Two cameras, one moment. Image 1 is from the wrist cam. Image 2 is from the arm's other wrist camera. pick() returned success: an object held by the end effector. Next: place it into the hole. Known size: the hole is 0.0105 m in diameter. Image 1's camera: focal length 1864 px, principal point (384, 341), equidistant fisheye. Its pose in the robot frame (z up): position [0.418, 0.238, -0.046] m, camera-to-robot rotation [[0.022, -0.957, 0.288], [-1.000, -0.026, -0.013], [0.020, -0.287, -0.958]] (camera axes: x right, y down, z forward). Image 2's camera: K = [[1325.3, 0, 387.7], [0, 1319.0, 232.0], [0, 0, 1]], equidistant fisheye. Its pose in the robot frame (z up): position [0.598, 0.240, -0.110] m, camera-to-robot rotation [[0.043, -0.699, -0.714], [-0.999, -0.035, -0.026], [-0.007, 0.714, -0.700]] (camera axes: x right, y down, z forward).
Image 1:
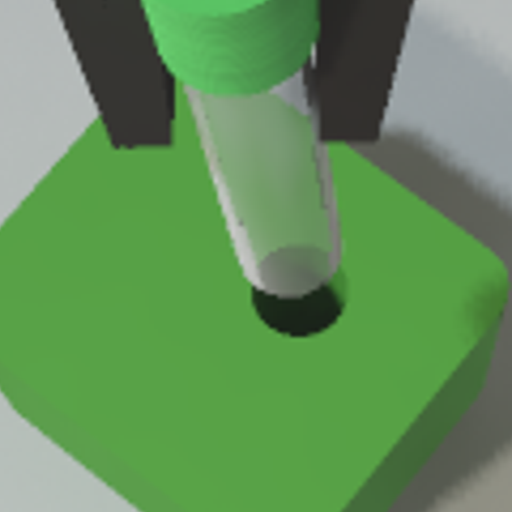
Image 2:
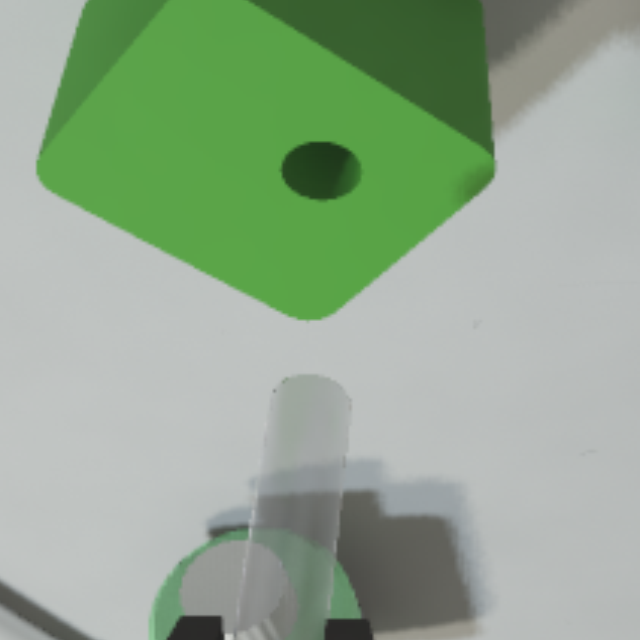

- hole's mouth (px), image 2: (321, 171)
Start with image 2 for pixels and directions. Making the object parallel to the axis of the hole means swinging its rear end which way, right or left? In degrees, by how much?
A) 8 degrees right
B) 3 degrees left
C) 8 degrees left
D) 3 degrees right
D
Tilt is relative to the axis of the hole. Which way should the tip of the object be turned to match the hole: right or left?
Left
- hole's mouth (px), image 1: (299, 290)
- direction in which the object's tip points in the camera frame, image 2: [0.07, -0.69, 0.72]
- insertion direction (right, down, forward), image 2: [0.01, -0.71, 0.70]
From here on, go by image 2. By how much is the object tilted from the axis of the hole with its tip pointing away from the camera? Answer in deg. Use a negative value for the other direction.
1
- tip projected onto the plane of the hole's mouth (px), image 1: (299, 350)
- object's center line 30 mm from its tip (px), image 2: (282, 620)
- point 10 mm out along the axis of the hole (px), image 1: (297, 259)
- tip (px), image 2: (311, 397)
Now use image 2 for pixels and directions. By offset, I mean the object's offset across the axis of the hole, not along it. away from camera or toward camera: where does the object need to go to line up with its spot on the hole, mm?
toward camera, 6.7 mm
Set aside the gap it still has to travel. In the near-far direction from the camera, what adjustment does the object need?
Move it nearer the camera.
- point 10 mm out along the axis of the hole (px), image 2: (318, 226)
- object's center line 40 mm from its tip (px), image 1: (242, 45)
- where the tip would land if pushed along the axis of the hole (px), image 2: (322, 208)
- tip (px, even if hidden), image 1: (290, 250)
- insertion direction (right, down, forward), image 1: [-0.02, 0.29, 0.96]
